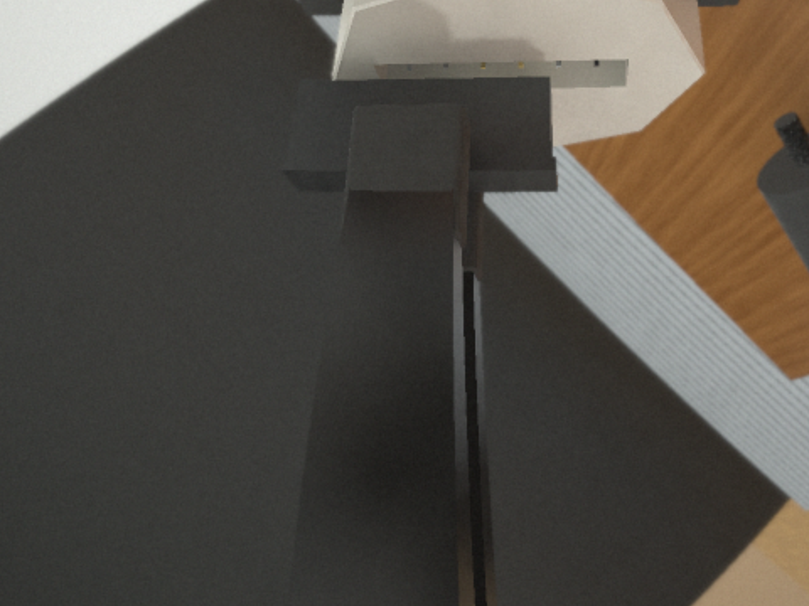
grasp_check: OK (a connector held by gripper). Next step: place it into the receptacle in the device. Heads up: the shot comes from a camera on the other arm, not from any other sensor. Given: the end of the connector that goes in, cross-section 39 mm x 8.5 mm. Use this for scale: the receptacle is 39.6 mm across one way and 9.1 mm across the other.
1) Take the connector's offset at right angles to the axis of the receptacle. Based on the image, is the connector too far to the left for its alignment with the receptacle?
Yes
